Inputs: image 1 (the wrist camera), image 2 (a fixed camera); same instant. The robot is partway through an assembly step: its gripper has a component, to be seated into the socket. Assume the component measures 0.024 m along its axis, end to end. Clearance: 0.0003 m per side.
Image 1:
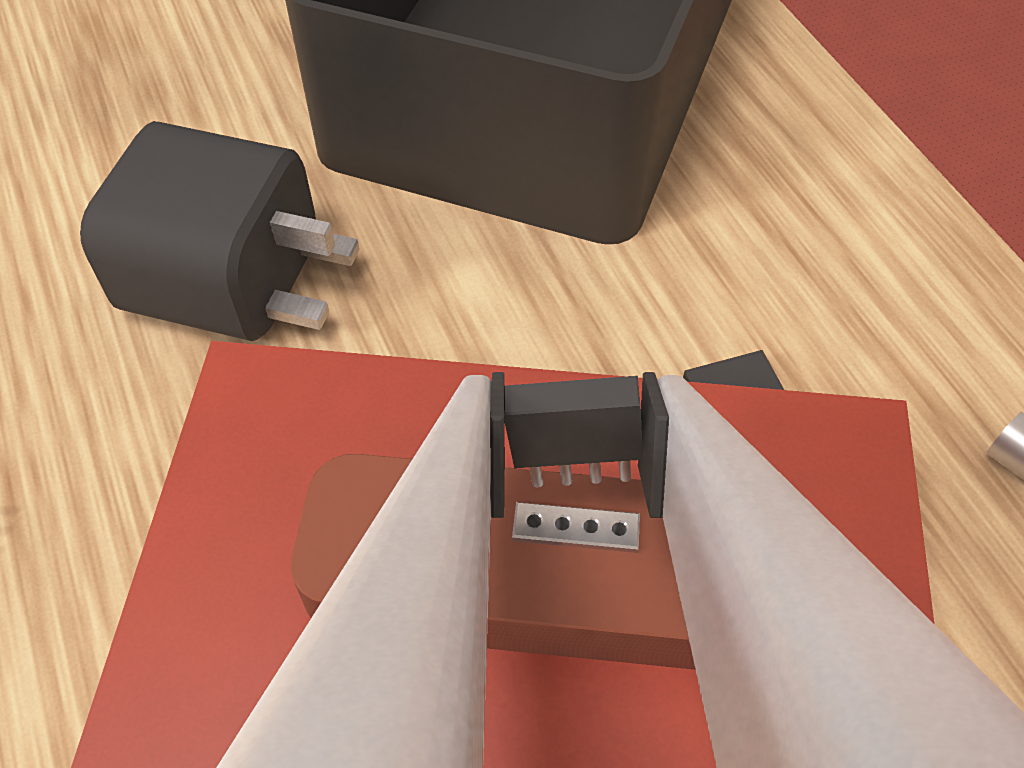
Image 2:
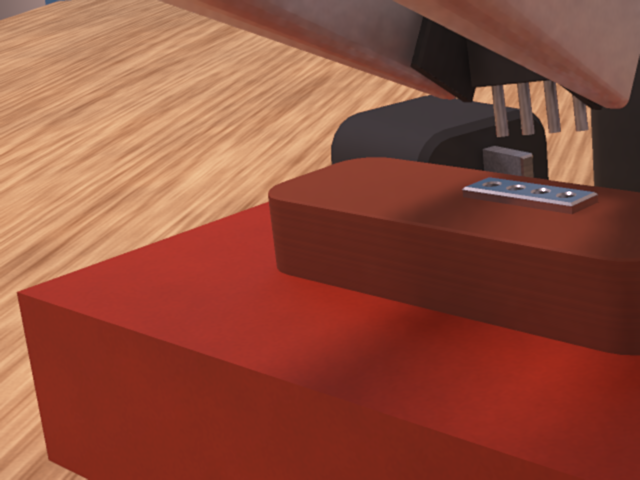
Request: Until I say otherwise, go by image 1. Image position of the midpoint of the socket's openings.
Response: [576, 524]
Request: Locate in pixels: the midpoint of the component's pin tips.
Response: [581, 479]
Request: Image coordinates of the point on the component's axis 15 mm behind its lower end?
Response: [574, 427]
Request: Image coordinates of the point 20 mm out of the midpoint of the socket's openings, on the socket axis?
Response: [583, 469]
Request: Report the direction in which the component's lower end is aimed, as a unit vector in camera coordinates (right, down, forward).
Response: [0.12, 0.64, 0.76]
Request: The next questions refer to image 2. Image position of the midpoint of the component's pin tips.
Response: [541, 133]
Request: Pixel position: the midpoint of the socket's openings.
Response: [528, 189]
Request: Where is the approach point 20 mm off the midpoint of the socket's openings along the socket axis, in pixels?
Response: [520, 70]
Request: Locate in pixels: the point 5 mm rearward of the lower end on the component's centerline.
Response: [538, 103]
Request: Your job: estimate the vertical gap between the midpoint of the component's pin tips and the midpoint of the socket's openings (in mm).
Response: 8.5
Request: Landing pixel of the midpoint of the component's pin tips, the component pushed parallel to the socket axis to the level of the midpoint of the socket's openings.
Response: [544, 182]
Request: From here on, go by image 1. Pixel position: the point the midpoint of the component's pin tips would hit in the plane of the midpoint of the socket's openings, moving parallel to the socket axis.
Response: [578, 502]
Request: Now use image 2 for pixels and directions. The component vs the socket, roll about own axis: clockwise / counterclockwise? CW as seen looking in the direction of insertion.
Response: Counterclockwise
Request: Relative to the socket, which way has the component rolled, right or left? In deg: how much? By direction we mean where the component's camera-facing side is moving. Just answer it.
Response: 6.0 deg right
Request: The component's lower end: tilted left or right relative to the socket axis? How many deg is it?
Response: 2.9 deg right
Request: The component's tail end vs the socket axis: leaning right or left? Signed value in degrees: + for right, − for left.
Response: -2.9
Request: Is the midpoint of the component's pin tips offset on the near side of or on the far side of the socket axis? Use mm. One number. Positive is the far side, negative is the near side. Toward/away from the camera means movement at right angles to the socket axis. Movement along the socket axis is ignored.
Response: 3.4
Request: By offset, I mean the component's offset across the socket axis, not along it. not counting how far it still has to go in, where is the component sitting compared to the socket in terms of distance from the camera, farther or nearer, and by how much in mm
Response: farther, 3.4 mm
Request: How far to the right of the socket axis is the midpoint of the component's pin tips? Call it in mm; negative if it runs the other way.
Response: 2.7
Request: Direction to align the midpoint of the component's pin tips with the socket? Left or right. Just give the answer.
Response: Left
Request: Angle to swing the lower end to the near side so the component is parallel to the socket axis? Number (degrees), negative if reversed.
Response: -8.9
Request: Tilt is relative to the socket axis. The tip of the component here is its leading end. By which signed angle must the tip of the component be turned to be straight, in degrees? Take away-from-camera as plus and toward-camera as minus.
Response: +8.9°
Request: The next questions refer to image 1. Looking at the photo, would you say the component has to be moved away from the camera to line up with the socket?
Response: No
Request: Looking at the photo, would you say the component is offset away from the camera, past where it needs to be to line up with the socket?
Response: Yes
